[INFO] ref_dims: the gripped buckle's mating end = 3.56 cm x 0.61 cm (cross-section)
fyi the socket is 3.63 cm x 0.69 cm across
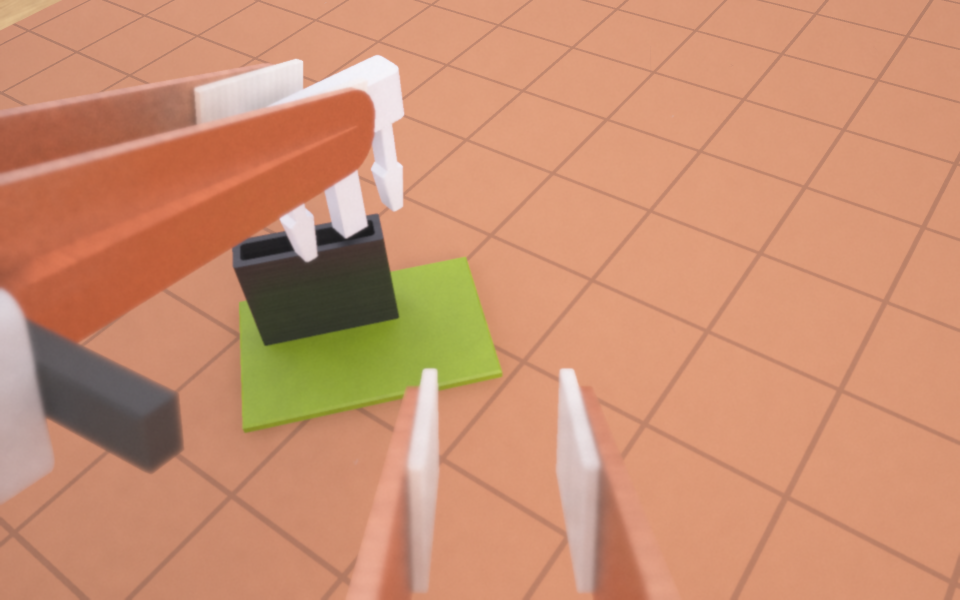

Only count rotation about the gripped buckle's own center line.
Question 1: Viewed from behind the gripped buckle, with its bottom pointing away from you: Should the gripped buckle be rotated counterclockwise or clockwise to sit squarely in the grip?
Counterclockwise
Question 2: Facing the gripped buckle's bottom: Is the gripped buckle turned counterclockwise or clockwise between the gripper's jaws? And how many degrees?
20 degrees counterclockwise
